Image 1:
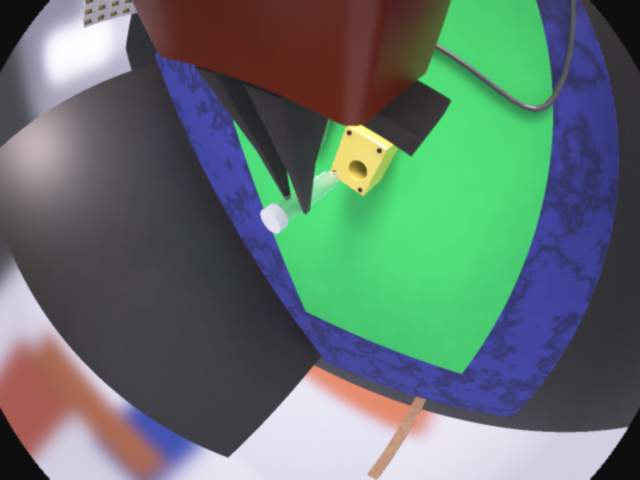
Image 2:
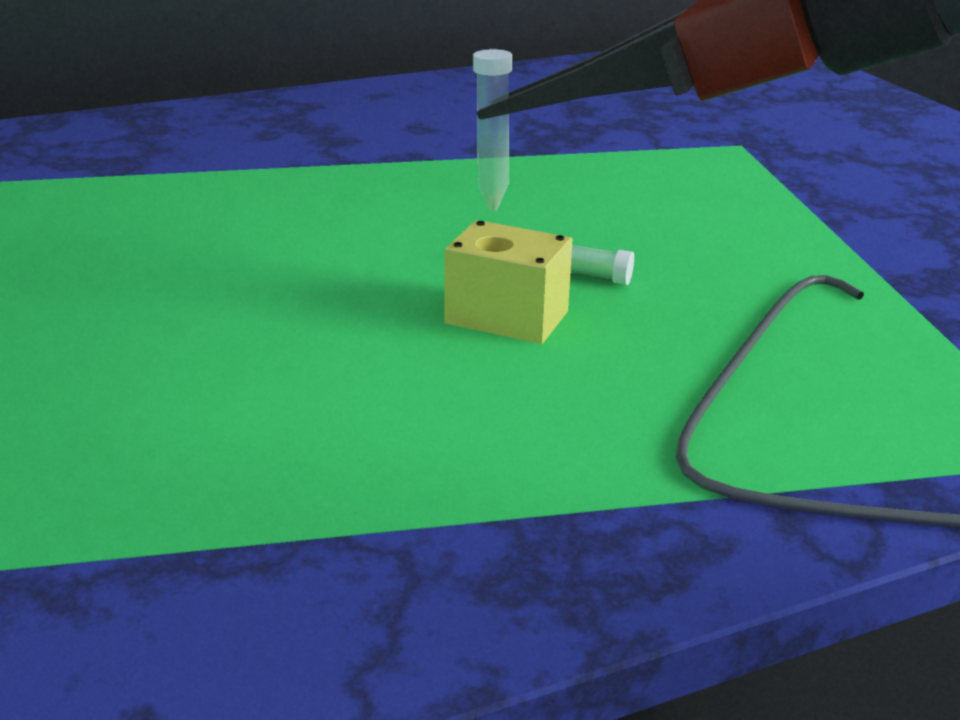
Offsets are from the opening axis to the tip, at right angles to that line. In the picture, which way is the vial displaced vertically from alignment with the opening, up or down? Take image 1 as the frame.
Up
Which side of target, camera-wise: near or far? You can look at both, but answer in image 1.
Far.
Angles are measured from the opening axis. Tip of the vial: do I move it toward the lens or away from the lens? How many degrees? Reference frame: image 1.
Away from the lens, 2°
